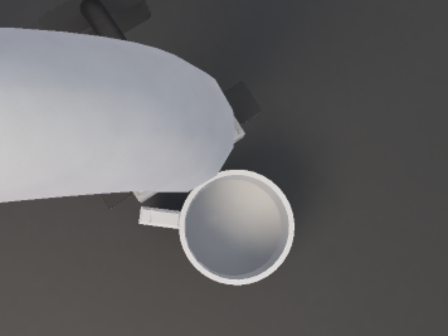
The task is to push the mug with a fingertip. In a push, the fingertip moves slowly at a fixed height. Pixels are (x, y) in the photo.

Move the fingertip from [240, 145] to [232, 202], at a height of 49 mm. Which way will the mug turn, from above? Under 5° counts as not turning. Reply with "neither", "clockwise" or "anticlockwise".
neither
